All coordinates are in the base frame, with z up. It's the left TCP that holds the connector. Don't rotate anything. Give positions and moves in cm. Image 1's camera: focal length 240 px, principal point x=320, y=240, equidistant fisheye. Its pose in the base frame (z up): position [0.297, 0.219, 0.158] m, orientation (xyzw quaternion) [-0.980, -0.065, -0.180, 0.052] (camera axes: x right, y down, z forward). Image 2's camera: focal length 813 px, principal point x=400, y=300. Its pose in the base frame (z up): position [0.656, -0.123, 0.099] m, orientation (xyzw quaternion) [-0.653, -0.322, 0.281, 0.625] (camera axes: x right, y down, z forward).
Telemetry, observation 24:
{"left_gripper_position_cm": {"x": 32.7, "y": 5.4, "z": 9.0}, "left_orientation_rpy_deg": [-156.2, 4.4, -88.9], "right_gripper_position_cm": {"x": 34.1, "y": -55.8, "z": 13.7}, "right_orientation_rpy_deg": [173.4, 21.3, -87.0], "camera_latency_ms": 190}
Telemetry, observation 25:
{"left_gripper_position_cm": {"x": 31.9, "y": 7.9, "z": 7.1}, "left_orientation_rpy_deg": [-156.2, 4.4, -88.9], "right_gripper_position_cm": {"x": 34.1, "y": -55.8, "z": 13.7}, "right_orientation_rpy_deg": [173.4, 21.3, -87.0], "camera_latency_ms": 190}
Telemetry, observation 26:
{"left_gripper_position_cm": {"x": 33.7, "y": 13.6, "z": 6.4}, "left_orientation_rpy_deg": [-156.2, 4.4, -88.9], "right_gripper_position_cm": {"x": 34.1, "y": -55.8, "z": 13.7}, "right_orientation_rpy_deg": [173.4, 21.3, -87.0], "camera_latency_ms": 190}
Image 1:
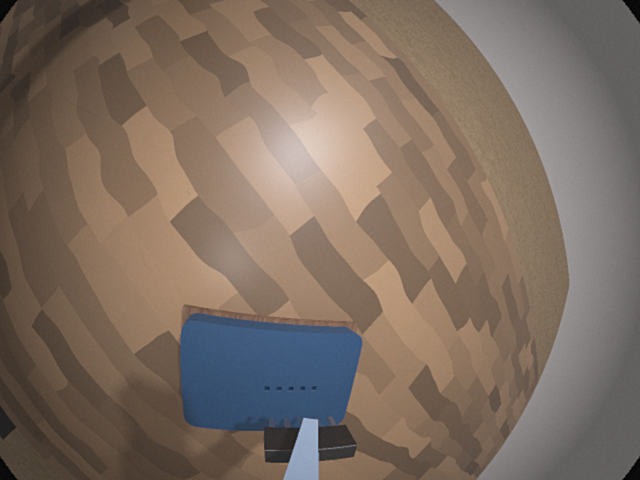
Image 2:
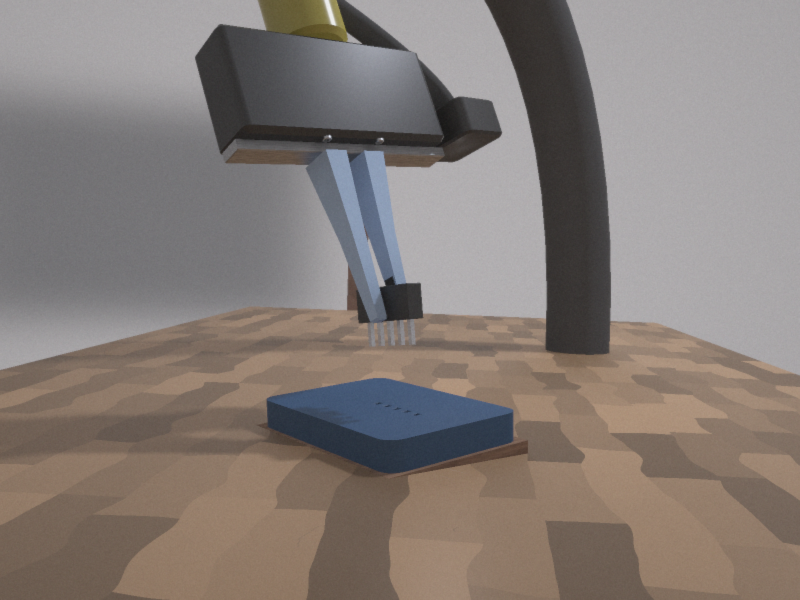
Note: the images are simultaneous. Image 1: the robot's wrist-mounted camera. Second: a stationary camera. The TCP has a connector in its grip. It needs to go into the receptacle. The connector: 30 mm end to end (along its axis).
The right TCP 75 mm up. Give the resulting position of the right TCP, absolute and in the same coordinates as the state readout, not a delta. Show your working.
Now at {"x": 34.1, "y": -55.8, "z": 13.7}
Move by {"x": 0.0, "y": 0.0, "z": 7.5}
x: 34.1 + 0.0 = 34.1
y: -55.8 + 0.0 = -55.8
z: 13.7 + 7.5 = 21.2
Answer: {"x": 34.1, "y": -55.8, "z": 21.2}
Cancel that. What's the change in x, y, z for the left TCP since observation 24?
{"x": 1.0, "y": 8.2, "z": -2.6}
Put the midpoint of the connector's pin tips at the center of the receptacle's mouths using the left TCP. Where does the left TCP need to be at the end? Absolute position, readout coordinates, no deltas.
{"x": 34.0, "y": 13.8, "z": 3.2}
